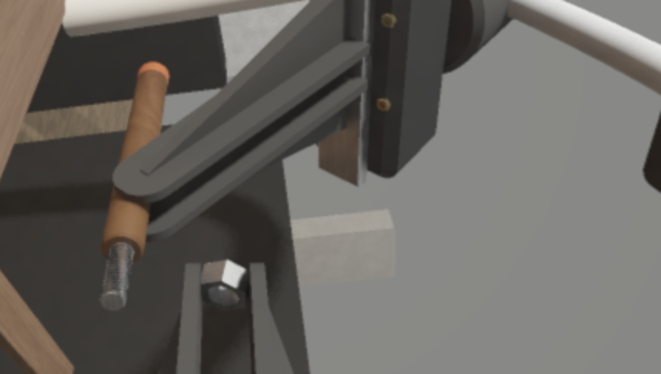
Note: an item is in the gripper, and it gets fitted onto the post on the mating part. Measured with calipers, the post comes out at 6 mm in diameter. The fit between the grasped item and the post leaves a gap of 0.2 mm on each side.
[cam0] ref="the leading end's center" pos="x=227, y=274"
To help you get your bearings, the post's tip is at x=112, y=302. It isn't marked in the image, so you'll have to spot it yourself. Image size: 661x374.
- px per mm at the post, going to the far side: 3.1
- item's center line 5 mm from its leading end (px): x=222, y=295
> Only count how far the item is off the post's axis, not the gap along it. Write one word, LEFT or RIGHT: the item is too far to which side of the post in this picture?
RIGHT
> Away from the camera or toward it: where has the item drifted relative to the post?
Toward it
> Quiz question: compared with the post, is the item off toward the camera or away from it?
Toward it
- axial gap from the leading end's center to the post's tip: 4.8 mm
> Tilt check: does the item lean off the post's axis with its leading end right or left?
right
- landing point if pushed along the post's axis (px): x=227, y=257
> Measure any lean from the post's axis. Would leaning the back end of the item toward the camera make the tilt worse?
No
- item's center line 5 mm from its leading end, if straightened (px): x=227, y=293
